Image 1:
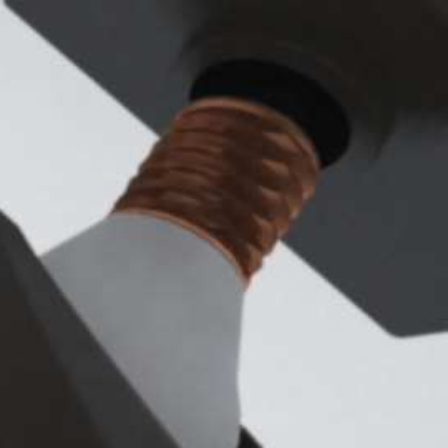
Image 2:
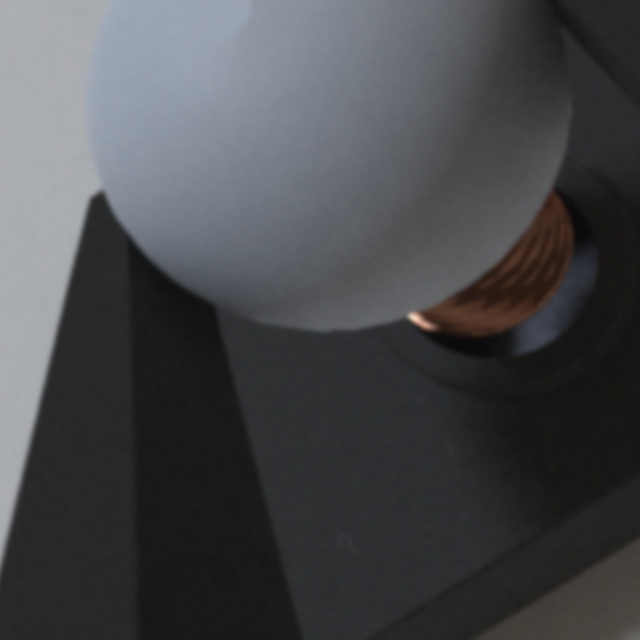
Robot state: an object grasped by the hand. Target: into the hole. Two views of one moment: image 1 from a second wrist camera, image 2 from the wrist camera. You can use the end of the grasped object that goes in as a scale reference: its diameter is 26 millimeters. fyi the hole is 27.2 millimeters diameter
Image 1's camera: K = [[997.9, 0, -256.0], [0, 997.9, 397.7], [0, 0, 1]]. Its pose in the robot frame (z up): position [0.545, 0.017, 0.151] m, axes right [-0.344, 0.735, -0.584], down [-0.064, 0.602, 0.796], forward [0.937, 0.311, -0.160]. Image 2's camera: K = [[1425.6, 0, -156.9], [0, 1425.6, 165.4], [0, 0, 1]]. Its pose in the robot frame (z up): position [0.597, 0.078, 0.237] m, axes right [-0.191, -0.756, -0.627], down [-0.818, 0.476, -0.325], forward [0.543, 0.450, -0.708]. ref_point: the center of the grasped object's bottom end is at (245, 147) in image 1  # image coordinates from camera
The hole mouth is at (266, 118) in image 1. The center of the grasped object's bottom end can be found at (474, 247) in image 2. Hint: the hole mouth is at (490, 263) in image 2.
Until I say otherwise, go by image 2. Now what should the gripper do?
It's lined up and straight, so guide it straight in.
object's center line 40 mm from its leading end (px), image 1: (121, 332)
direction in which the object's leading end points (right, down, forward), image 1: [0.59, -0.79, 0.16]
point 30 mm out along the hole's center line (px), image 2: (417, 197)
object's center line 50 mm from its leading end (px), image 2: (337, 121)
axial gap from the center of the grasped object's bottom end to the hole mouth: 6.3 mm
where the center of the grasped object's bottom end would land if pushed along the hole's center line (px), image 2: (488, 260)
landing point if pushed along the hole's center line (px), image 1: (263, 119)
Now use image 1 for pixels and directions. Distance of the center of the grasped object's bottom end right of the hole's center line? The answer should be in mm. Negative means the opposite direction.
-0.2
